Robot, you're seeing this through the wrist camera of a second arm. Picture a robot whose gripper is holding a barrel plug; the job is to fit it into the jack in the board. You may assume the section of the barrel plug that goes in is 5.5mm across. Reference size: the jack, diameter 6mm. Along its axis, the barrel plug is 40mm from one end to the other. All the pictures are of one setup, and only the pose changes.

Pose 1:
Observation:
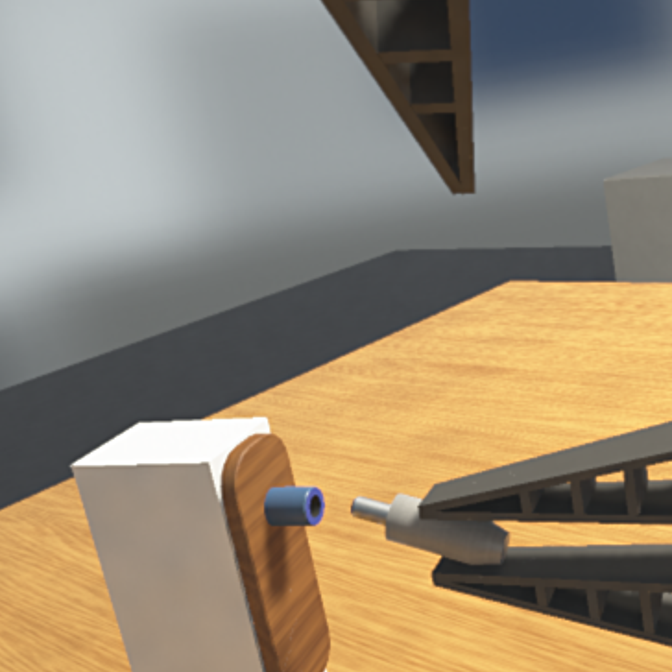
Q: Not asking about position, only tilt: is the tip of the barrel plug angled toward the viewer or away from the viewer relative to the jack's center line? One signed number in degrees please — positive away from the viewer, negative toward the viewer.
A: -8

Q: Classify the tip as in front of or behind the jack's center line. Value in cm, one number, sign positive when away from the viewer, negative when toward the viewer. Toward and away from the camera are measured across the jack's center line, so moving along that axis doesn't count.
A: 0.00

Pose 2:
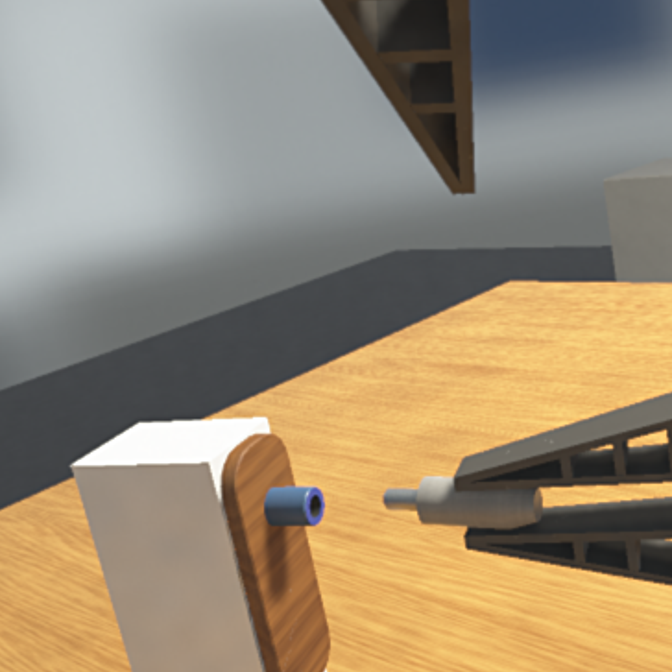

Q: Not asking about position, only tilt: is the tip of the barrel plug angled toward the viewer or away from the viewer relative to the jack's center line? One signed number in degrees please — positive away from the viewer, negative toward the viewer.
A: 0

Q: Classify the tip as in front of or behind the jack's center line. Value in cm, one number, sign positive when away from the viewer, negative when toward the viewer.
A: 0.34

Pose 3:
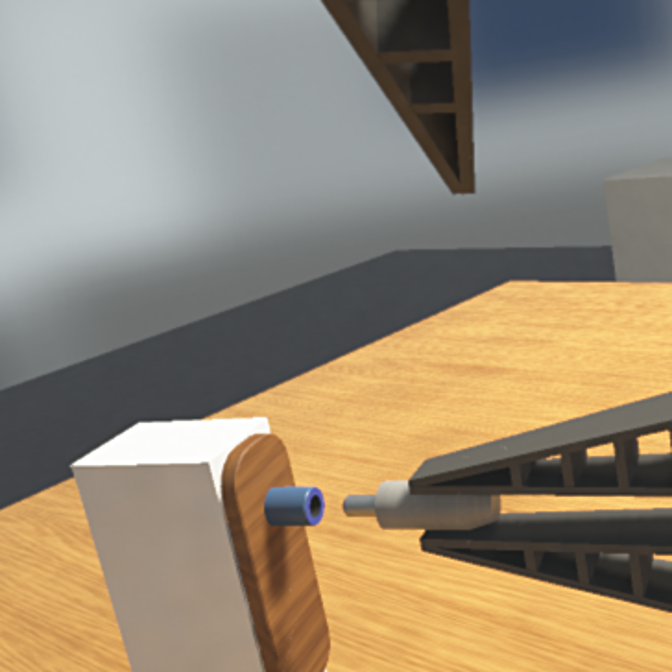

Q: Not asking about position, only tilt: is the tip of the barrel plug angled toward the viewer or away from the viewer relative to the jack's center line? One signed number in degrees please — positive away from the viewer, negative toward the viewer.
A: 0

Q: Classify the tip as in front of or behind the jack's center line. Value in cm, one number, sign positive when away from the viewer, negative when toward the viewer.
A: 0.00

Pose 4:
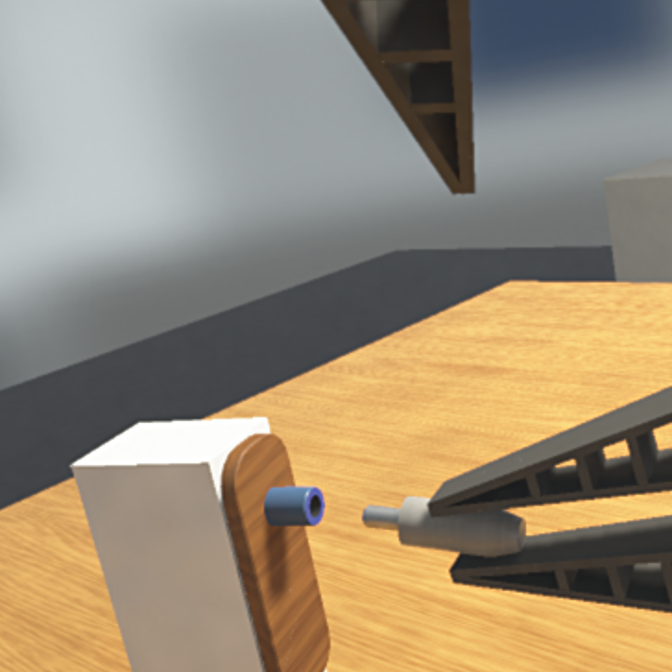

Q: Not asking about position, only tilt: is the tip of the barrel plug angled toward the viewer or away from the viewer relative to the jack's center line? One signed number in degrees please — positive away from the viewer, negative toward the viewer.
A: -4

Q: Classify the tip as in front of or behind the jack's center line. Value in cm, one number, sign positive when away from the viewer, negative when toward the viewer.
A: -0.24

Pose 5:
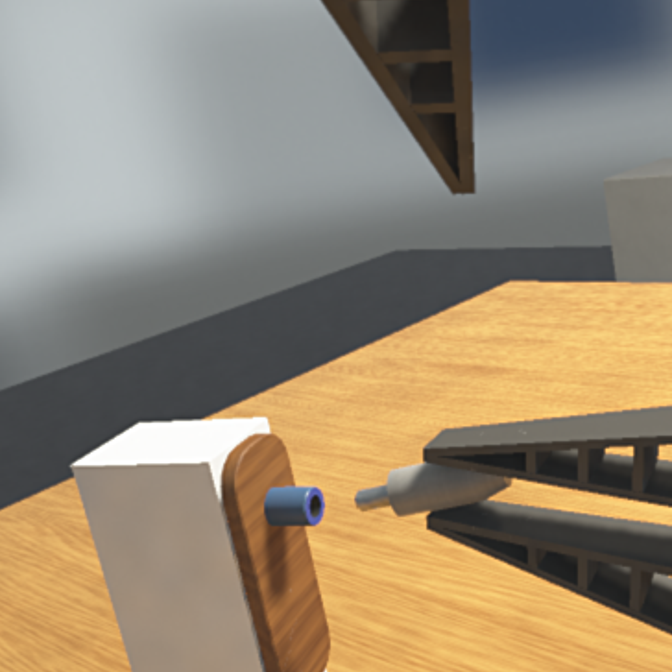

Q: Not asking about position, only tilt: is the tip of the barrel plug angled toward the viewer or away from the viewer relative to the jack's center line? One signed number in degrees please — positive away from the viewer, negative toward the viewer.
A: 0

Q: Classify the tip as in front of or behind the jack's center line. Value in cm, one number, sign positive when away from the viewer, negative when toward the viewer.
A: 0.07

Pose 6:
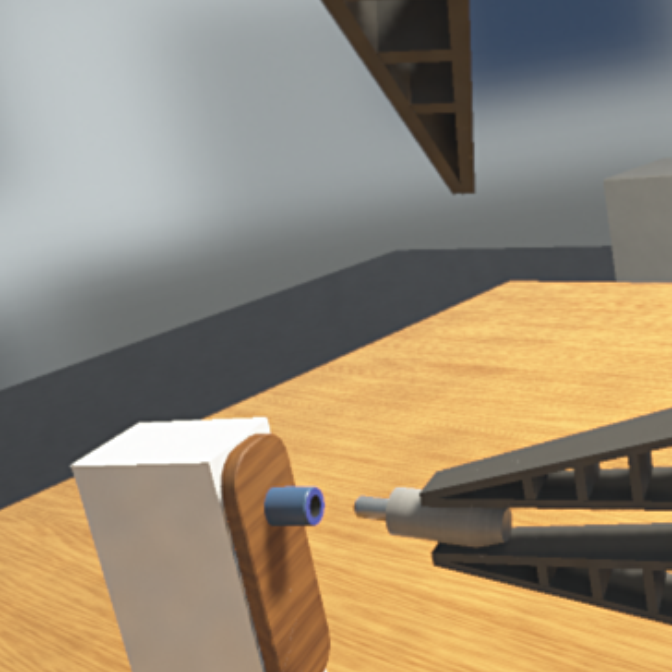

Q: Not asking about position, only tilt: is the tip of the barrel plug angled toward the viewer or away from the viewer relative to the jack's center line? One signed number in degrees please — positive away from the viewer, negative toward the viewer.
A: 1

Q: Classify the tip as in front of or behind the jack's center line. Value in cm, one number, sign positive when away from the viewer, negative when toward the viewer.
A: 0.01

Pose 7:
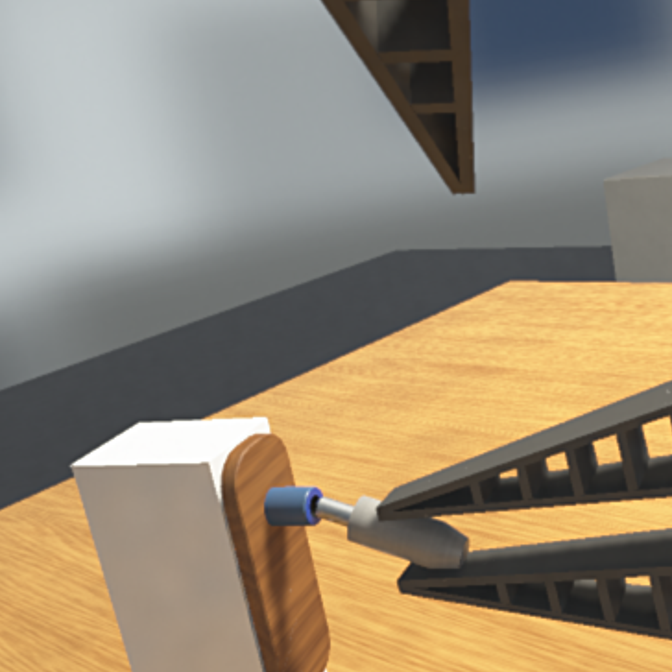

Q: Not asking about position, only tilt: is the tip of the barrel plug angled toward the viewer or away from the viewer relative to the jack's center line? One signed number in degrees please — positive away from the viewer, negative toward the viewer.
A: -8

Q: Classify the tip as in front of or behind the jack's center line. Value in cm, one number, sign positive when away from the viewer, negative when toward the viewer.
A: 0.02

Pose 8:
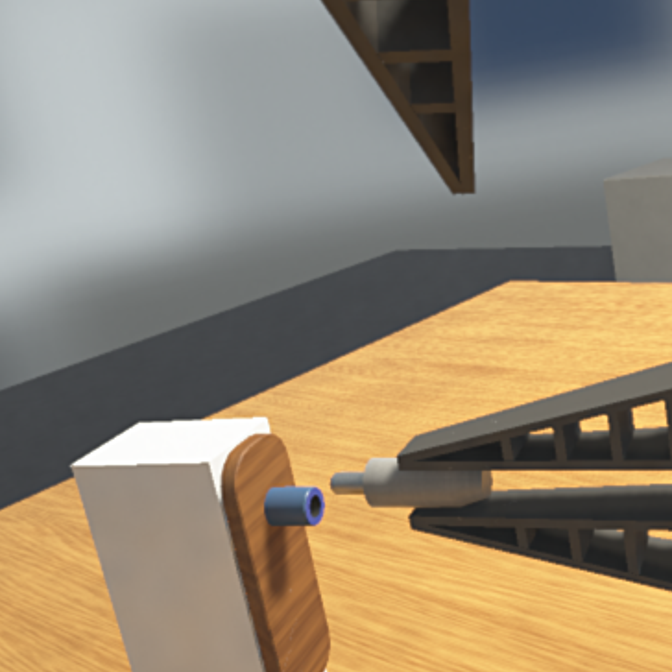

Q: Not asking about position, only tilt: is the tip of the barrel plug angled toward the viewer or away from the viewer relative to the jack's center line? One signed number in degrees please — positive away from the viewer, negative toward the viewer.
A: 0

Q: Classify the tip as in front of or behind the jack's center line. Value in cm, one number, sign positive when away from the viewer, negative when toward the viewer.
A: -0.76
